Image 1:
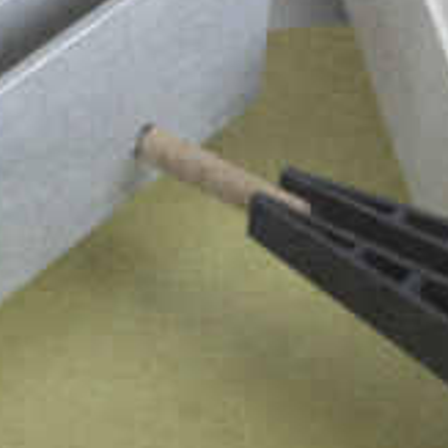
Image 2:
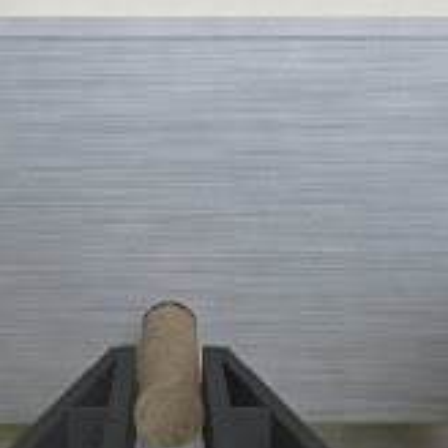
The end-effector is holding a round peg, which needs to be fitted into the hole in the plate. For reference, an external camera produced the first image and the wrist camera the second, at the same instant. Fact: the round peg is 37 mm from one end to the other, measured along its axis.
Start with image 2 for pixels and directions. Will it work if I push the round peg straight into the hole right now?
Yes. It's lined up and straight, so guide it straight in.

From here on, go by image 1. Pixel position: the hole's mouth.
[143, 140]

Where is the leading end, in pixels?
[149, 143]

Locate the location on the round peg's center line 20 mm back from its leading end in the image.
[229, 184]

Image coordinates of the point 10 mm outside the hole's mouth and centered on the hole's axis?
[183, 160]

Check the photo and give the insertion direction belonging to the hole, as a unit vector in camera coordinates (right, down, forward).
[-0.82, -0.41, 0.39]

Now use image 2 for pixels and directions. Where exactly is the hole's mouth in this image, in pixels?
[169, 328]

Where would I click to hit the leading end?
[169, 331]

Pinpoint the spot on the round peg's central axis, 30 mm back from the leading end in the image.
[169, 395]

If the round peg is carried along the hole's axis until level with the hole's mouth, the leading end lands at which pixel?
[169, 328]

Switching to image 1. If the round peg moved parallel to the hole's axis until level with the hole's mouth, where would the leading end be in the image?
[143, 140]
